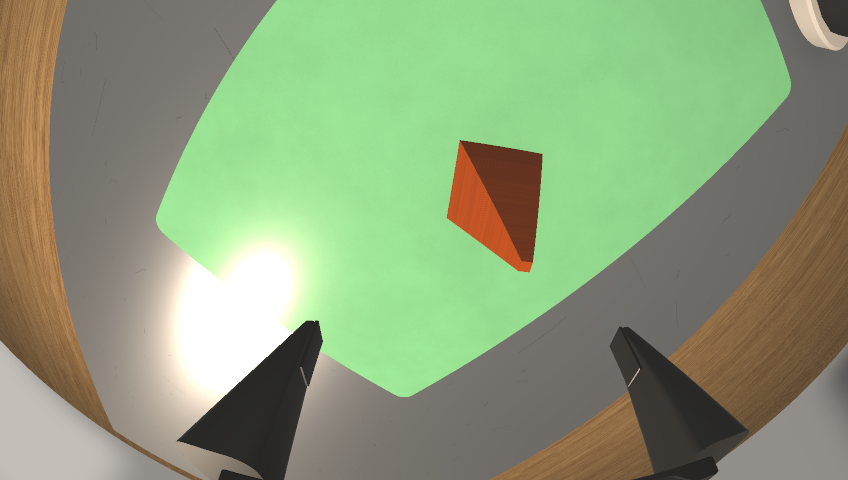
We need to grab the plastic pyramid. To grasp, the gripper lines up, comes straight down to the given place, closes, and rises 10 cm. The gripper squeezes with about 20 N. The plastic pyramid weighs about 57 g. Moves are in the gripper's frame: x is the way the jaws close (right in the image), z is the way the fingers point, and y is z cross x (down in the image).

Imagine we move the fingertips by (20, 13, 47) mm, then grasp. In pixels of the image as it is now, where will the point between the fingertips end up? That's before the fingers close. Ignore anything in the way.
(506, 286)

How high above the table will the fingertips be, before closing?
55 mm

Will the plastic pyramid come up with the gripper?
No

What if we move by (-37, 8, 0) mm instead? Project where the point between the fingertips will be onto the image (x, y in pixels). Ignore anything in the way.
(366, 350)

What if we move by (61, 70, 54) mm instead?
(553, 354)
